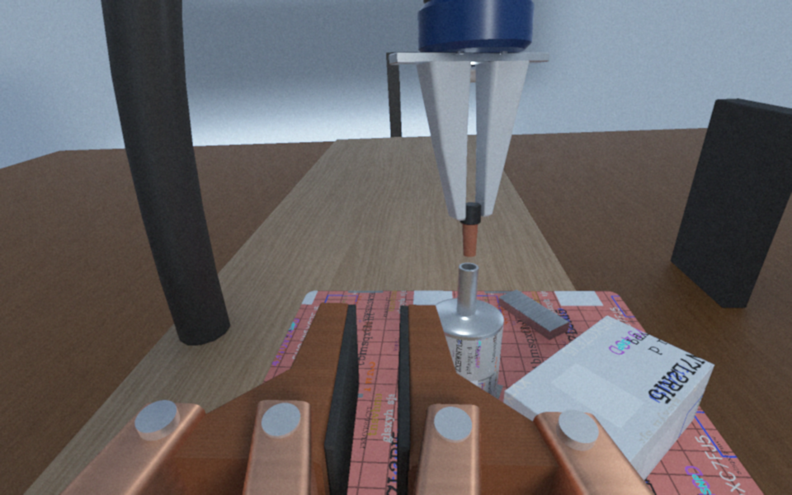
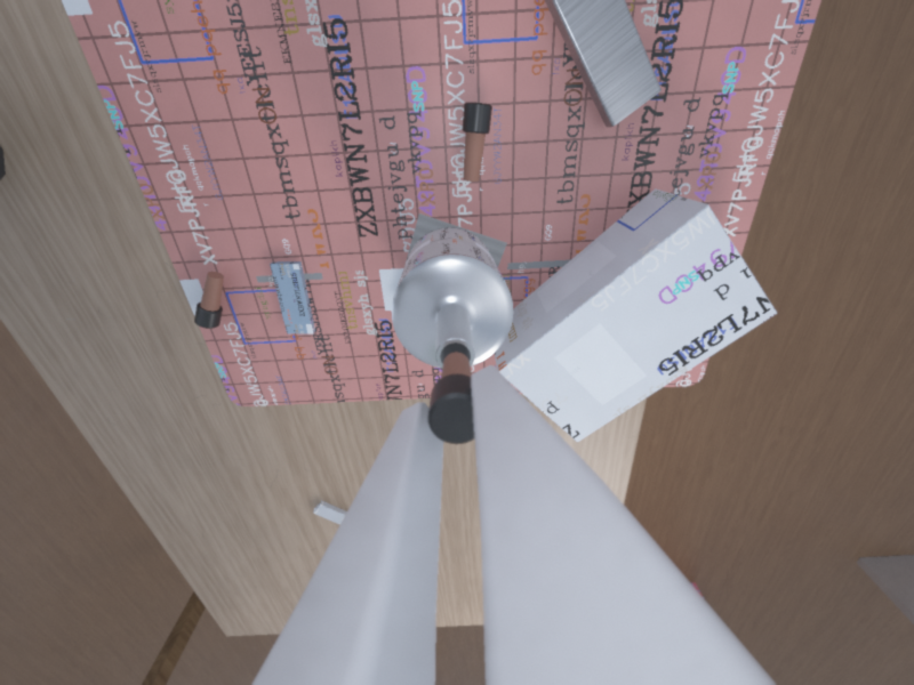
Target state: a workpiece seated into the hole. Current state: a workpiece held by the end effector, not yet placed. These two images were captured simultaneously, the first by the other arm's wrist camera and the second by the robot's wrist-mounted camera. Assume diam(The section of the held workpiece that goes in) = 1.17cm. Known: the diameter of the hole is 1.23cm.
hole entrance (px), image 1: [468, 266]
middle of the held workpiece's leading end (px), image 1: [469, 255]
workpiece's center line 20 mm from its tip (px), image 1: [470, 230]
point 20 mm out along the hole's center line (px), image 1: [470, 243]
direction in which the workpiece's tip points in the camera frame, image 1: [0.03, 0.96, 0.28]
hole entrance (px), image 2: [455, 356]
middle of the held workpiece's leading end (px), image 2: [456, 364]
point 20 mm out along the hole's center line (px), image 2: [457, 382]
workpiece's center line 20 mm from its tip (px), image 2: [456, 387]
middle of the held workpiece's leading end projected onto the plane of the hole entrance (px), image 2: [455, 353]
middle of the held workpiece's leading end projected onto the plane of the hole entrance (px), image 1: [468, 265]

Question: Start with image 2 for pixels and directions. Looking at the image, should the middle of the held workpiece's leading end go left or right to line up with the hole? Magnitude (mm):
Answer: 0.2 mm left

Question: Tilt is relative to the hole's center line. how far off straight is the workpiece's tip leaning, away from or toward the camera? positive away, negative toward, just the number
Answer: +6°

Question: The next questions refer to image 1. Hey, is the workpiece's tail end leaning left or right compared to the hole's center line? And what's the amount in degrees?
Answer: 2° left
